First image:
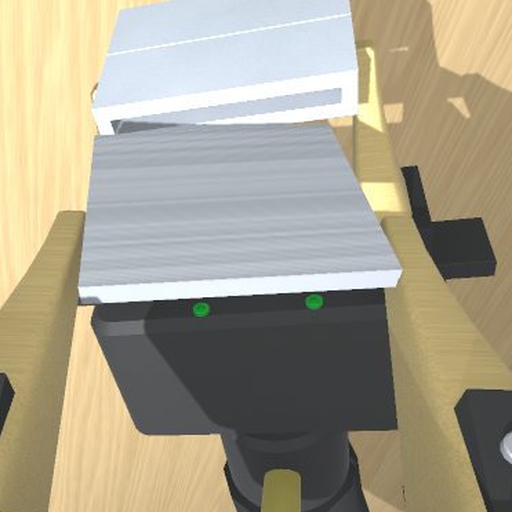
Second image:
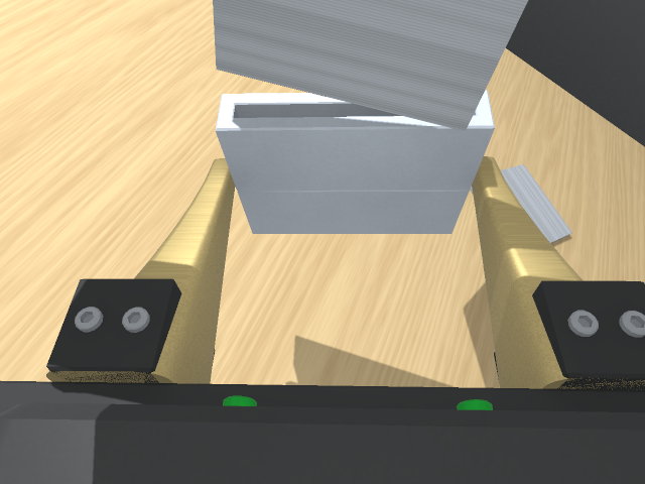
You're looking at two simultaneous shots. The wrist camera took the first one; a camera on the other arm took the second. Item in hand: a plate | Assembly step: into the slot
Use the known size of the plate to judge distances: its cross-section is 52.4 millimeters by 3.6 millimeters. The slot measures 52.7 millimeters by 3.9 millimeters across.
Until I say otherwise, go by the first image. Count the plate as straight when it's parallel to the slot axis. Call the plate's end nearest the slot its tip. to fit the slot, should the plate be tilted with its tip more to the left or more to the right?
right

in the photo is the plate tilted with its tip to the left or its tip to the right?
left

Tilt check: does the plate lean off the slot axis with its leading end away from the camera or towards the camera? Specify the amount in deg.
away, 12°

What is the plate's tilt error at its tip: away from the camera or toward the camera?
The tip is off by 12° away from the camera.

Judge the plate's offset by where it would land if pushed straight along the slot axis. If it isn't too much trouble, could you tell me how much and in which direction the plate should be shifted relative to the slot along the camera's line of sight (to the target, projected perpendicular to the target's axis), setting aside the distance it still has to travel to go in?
2.4 mm toward the camera

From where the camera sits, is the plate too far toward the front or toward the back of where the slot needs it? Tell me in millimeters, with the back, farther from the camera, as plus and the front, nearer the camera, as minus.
+2.4 mm

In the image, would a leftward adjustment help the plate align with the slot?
No

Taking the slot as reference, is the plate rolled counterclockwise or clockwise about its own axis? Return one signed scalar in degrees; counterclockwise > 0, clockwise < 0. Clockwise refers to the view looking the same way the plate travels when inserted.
-11

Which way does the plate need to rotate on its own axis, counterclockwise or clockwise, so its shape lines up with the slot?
counterclockwise

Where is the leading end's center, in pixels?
(211, 136)

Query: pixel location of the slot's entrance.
(222, 113)

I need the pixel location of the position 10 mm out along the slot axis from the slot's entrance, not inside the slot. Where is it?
(219, 140)

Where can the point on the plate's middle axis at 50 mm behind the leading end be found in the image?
(237, 270)

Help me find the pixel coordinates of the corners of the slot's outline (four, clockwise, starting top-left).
(109, 121), (341, 88), (341, 104), (114, 135)

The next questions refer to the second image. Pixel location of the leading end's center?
(341, 96)

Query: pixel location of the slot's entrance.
(353, 109)

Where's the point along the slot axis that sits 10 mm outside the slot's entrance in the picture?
(353, 72)

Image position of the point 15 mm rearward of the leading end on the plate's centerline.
(356, 25)

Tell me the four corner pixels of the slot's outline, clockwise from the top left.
(234, 103), (473, 101), (476, 114), (232, 117)

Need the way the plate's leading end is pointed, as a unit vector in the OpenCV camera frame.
[-0.14, 0.59, 0.79]

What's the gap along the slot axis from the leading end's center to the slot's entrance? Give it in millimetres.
5.6 mm

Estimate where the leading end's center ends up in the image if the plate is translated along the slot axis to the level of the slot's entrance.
(342, 115)

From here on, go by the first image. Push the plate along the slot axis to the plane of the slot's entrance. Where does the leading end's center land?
(213, 121)

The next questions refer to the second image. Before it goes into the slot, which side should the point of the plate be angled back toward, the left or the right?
It should be angled back toward the right.
